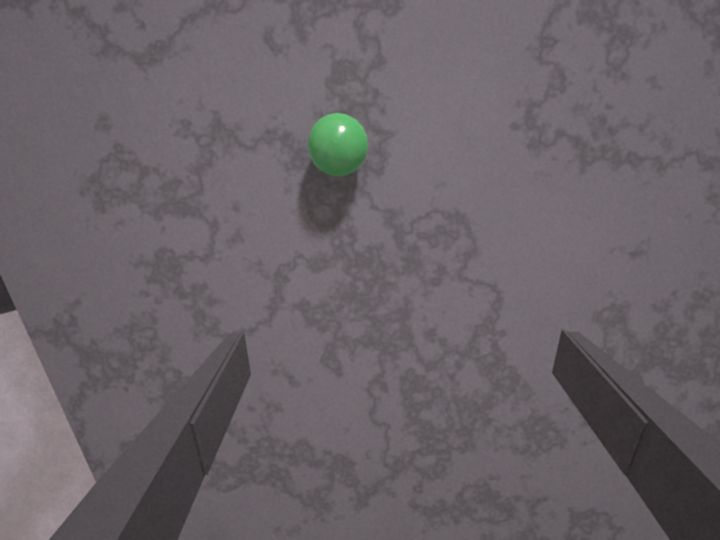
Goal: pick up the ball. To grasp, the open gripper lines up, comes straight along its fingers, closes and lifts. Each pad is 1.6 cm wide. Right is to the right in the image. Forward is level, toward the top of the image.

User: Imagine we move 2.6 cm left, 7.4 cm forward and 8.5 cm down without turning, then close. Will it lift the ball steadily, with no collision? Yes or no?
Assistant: Yes

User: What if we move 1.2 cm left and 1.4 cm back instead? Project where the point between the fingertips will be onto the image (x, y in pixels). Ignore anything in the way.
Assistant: (361, 394)

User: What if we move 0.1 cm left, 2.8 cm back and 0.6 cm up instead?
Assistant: (397, 447)

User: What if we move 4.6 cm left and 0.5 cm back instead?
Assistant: (252, 366)

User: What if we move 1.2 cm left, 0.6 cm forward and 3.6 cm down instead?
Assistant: (362, 305)

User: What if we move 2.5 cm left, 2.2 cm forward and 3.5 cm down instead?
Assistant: (329, 265)

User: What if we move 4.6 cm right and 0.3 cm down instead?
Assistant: (545, 349)

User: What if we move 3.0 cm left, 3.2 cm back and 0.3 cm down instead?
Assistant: (308, 441)

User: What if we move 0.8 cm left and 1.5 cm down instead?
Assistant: (372, 336)
